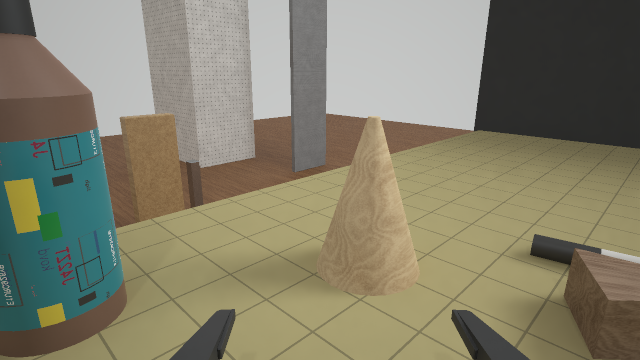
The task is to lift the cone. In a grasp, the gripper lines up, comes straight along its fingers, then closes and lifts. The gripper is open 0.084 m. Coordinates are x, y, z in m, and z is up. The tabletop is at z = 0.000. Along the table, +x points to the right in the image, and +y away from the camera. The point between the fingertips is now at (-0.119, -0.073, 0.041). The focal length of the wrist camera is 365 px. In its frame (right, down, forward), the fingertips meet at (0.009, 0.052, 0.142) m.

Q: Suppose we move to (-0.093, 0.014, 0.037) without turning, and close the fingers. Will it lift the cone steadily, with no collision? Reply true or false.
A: false
